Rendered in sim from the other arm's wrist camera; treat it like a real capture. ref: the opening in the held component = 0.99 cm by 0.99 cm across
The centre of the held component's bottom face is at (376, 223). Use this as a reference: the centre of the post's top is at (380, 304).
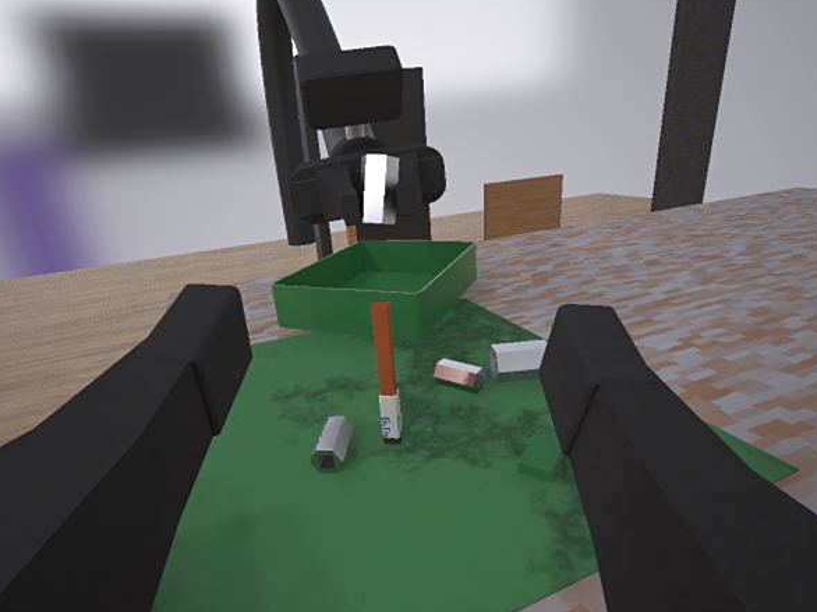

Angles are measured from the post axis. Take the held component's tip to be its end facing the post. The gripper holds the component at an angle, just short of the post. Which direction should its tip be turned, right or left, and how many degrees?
Right, 9 degrees
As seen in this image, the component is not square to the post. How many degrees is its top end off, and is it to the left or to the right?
9 degrees, to the right
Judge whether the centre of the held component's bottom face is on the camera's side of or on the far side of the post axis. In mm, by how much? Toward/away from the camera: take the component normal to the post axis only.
Hard to tell from this view: probably between 3.0 mm to the camera's side and 8.0 mm to the far side. A closer look or another angle would help.
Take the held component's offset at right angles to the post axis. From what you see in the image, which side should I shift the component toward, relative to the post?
The left
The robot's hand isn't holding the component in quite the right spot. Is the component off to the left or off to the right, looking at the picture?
It's off to the right.
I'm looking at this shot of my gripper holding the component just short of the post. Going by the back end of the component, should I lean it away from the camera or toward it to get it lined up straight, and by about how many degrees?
Toward the camera, 9°
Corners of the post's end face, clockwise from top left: (373, 302), (389, 302), (387, 307), (371, 307)
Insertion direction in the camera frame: [0.08, 0.92, 0.37]
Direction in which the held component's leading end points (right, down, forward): [-0.07, 0.97, 0.21]
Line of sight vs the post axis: 71°
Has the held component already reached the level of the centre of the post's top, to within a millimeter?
No
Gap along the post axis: 47.5 mm
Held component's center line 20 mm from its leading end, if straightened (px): (373, 186)
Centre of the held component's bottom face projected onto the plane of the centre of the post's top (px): (383, 303)
